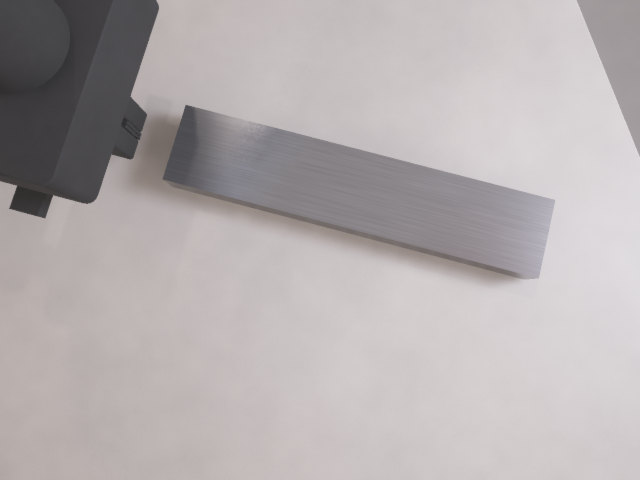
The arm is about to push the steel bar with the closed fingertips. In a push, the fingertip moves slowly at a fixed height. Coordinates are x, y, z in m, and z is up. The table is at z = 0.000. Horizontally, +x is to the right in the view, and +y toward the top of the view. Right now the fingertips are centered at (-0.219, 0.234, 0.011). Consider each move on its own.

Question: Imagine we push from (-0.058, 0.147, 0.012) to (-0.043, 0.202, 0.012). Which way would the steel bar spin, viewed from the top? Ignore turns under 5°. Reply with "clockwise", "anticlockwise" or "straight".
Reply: anticlockwise

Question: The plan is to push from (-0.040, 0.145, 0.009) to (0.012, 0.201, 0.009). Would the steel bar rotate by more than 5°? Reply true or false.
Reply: true

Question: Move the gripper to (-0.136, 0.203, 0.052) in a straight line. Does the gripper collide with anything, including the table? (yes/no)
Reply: no

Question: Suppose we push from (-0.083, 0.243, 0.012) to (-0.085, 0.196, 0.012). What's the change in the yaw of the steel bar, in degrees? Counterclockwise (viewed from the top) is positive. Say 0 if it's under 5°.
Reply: 0

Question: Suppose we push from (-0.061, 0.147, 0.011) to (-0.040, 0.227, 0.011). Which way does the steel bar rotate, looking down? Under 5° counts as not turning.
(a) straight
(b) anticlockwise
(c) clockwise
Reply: b

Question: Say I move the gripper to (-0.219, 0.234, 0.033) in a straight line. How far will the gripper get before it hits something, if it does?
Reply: All the way

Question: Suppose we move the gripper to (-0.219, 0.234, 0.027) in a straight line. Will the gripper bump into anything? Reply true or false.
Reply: false
